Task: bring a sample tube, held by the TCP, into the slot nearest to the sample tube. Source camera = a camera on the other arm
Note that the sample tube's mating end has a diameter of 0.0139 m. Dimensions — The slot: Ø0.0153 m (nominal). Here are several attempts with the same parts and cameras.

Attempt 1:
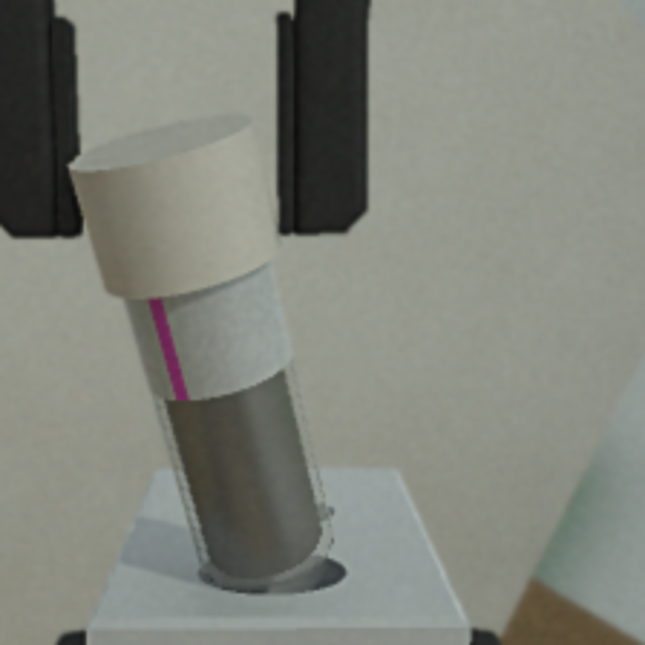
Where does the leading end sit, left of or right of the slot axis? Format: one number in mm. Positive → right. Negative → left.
0

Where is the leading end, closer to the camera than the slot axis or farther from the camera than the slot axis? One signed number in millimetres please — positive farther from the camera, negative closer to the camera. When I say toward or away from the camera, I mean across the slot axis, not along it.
-2

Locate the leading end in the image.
[268, 556]

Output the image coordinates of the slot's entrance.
[272, 571]

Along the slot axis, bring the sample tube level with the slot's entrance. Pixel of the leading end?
[269, 576]

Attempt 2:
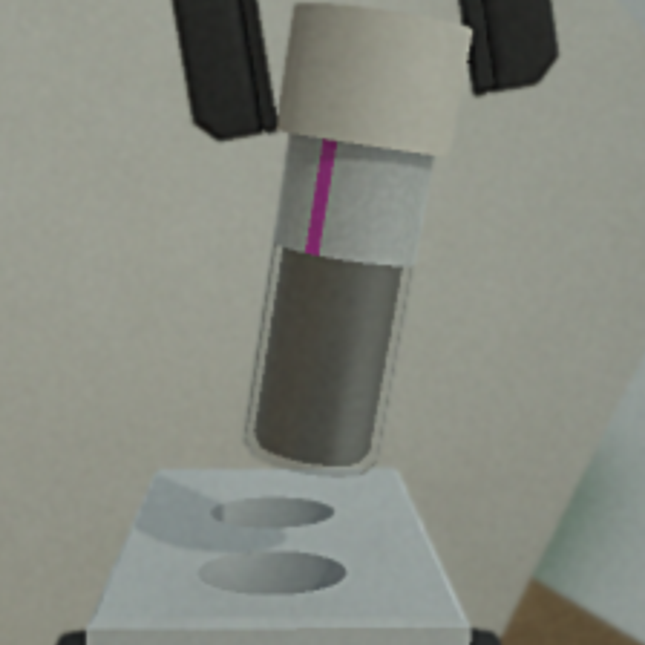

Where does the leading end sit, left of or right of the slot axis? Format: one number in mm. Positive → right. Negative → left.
+4

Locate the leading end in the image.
[309, 457]

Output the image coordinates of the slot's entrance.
[272, 571]

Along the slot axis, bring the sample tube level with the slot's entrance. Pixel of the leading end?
[309, 571]
